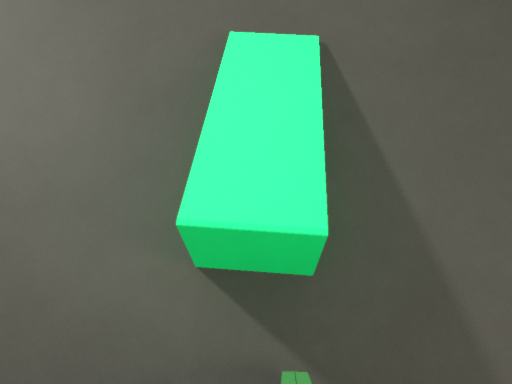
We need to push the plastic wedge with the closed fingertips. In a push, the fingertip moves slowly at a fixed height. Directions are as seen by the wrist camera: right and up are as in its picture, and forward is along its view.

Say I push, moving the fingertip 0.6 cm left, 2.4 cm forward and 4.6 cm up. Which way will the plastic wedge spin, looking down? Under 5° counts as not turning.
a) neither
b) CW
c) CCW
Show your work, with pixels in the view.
The push goes from (294, 379) to (271, 229).
In the view, it goes mostly up.
The center of mass is at (262, 154). Projected to the push's height, it's at (262, 166).
The push's line passes through the center of mass.
Pushing up, through the center of mass, slides it with almost no turn.
Answer: a
